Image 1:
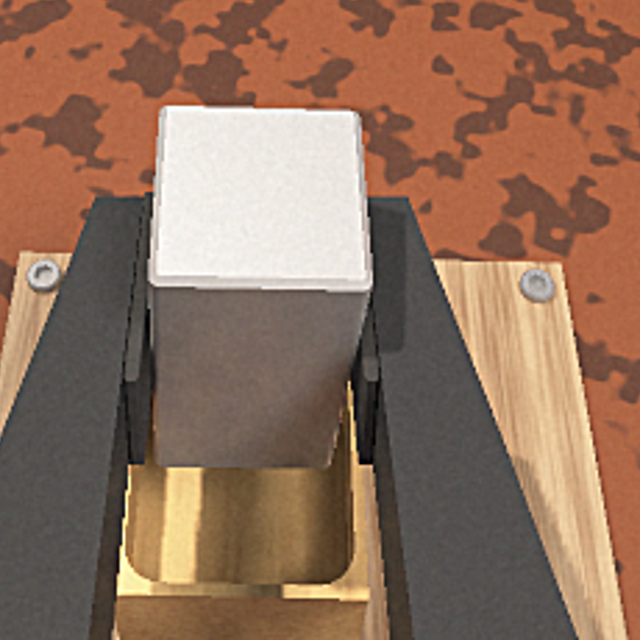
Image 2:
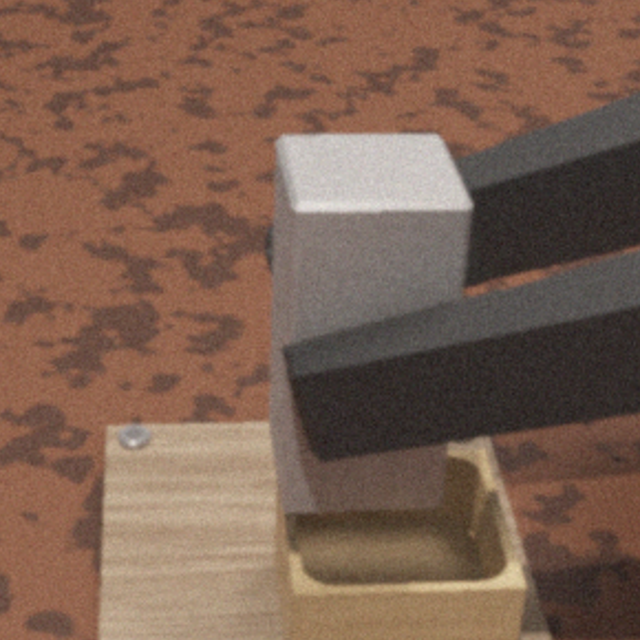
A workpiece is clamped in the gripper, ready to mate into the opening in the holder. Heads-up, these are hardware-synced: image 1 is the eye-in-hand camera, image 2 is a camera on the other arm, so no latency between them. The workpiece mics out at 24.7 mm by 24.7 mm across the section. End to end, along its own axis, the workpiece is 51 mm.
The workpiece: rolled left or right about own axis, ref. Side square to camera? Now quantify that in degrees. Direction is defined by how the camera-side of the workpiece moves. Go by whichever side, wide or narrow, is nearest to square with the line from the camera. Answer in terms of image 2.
Right, 10°
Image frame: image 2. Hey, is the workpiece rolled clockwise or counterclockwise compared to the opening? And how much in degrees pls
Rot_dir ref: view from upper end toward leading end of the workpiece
Counterclockwise, 1°
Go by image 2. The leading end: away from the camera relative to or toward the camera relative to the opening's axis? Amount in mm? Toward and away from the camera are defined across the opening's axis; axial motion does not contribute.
Toward, 1 mm
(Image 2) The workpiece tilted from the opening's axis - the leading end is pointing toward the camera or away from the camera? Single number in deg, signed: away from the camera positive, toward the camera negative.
-2
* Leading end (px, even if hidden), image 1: (243, 385)
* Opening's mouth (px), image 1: (241, 465)
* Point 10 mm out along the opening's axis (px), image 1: (241, 437)
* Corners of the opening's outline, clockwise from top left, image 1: (141, 359), (348, 363), (355, 586), (120, 581)
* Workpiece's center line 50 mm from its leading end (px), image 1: (260, 194)
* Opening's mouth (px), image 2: (395, 517)
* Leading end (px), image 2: (352, 468)
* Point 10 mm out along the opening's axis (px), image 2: (400, 468)
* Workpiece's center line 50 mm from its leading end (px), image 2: (370, 175)
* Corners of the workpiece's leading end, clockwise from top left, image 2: (274, 430), (411, 426), (436, 508), (287, 513)
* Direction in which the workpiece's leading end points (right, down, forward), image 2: [-0.05, 0.84, 0.54]
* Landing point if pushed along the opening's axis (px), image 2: (349, 518)
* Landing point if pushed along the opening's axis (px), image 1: (243, 415)
